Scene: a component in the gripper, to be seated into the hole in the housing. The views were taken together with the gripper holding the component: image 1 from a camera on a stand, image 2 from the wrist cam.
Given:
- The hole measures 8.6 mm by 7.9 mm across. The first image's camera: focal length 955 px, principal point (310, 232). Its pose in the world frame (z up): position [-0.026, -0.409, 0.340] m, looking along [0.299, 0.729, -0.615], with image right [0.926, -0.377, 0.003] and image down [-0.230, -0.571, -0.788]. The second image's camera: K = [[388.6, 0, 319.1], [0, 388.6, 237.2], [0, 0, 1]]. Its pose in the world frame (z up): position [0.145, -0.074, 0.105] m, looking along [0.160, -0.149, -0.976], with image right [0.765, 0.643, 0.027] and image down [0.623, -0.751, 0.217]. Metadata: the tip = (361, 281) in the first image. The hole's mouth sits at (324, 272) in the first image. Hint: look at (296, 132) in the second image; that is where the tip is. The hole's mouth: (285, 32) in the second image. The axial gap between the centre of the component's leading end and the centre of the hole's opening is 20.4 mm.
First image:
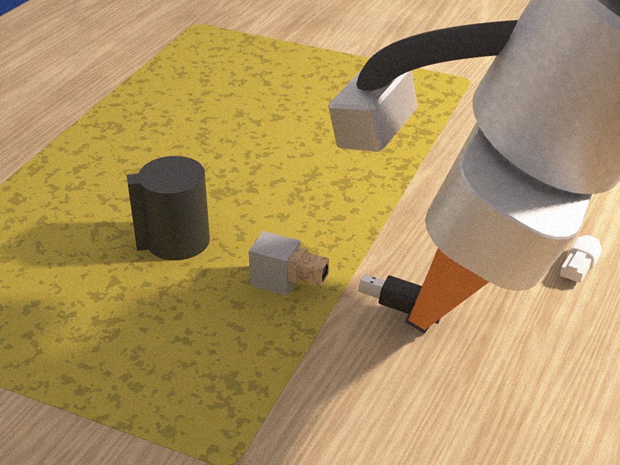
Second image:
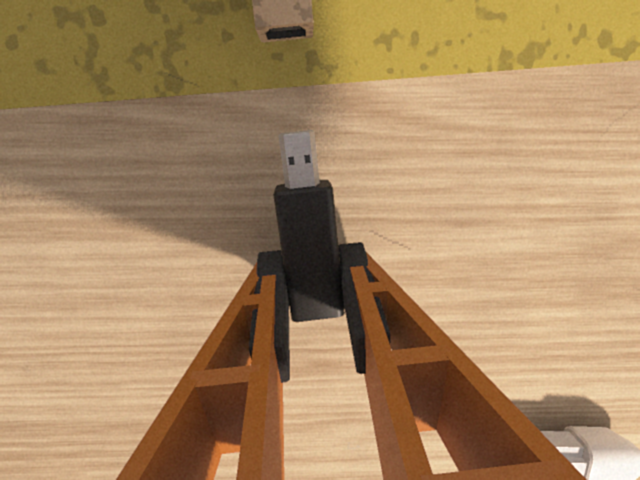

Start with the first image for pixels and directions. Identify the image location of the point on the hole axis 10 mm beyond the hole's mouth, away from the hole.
(342, 276)

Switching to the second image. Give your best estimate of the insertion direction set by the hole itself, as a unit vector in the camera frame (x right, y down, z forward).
[-0.10, -0.97, -0.22]

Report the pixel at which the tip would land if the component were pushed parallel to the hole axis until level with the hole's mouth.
(285, 32)

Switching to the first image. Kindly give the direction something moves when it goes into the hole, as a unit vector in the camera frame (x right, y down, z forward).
[-0.92, -0.24, 0.30]

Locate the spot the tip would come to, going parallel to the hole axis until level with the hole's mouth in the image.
(324, 272)

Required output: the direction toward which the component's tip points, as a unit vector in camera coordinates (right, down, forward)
[-0.92, -0.30, 0.23]

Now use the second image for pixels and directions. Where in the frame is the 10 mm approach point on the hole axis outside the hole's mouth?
(291, 82)

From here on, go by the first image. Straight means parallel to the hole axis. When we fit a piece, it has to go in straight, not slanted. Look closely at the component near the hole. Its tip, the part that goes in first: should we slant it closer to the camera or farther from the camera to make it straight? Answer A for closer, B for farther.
B

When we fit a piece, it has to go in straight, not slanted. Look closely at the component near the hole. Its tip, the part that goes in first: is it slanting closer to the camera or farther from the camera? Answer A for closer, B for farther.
A

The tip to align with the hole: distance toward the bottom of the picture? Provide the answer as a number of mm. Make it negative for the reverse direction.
0

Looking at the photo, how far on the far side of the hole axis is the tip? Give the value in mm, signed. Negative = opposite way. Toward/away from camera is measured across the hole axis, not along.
0

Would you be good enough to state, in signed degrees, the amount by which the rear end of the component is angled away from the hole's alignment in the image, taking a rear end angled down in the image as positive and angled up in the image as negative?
+4°

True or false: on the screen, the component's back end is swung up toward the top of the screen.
False

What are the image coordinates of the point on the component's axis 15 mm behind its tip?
(388, 291)
